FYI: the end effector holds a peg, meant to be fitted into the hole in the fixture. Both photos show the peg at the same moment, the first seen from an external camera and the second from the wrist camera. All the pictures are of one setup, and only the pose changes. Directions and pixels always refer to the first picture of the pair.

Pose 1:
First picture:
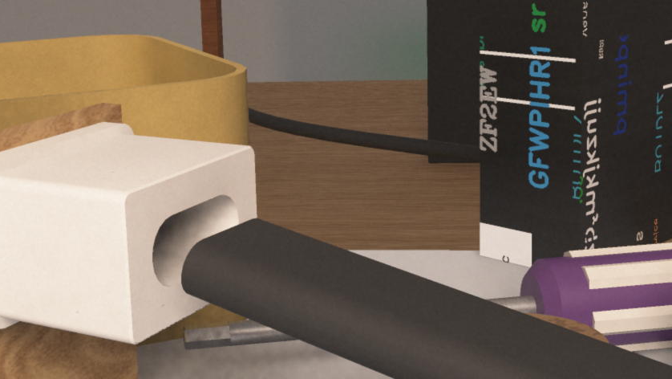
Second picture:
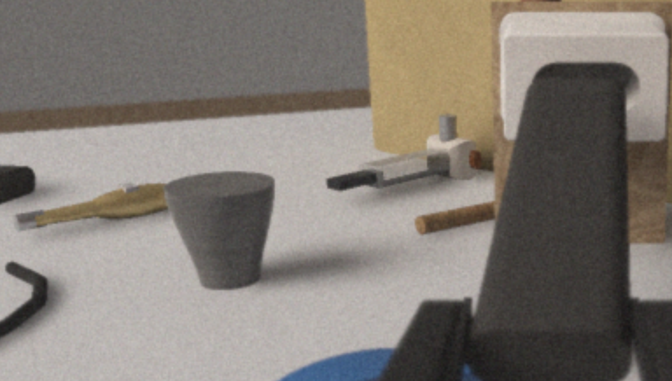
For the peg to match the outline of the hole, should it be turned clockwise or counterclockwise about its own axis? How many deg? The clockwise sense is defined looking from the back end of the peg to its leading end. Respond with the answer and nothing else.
0 degrees

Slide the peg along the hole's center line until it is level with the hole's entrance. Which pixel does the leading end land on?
(189, 250)

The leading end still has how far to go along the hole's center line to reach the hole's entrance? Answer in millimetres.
7.2 mm

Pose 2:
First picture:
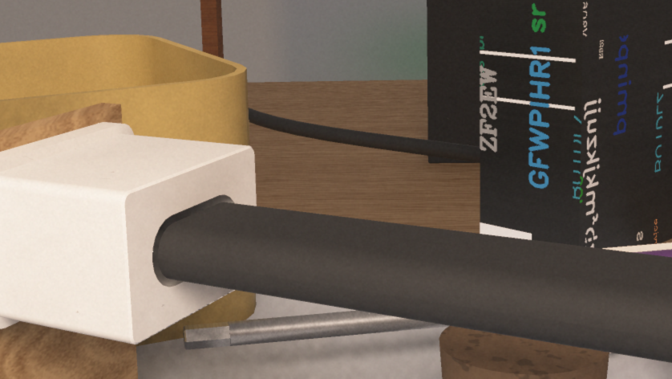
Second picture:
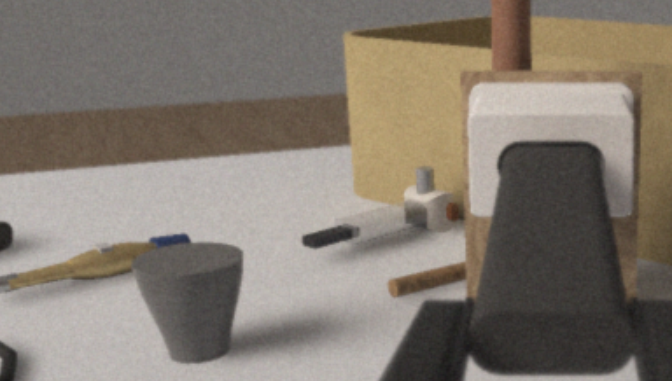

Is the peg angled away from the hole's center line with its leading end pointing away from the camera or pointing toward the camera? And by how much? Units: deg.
0 degrees

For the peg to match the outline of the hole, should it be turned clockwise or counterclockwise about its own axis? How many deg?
0 degrees

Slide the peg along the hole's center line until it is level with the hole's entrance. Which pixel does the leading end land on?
(197, 239)

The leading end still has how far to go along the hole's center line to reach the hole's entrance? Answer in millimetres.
0.1 mm

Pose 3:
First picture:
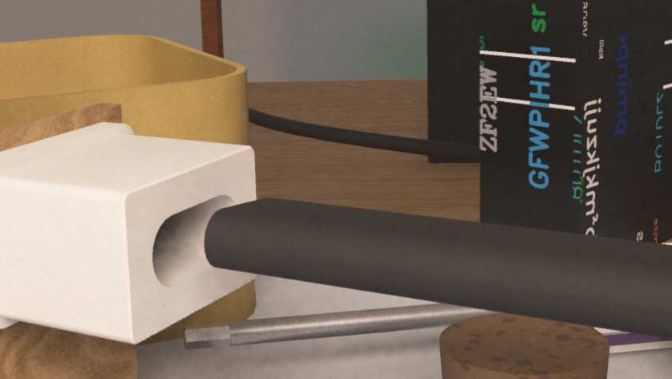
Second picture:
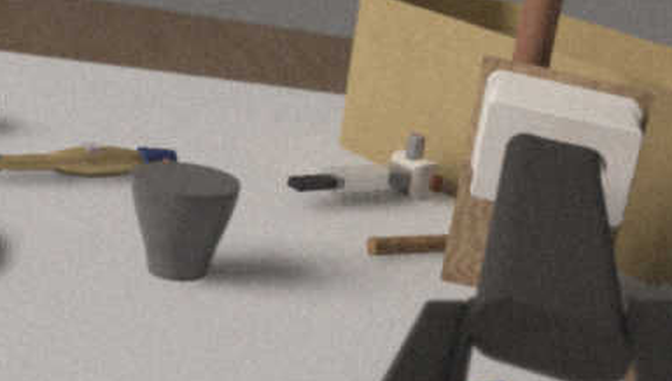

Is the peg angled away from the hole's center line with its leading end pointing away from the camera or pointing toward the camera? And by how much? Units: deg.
0 degrees

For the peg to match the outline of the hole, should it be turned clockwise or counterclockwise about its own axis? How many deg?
Counterclockwise, 6 degrees

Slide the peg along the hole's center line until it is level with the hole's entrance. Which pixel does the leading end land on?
(191, 224)

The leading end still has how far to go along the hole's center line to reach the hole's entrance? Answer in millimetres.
10.6 mm
